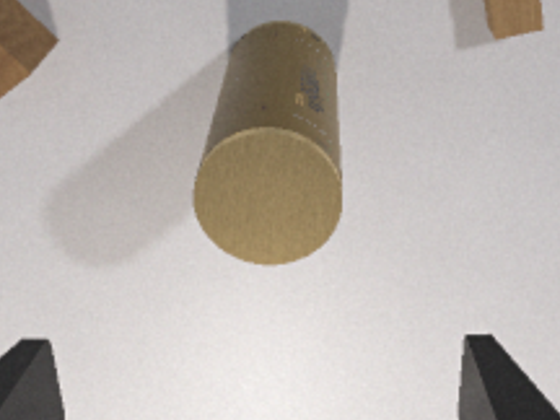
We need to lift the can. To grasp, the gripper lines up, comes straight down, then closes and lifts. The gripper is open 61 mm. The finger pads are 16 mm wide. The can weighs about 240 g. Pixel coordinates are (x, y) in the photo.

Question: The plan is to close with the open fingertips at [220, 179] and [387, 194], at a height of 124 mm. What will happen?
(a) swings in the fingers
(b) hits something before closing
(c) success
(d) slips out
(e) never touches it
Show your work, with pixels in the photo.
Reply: Way in: a finger hits the can at [208, 206].
Answer: b
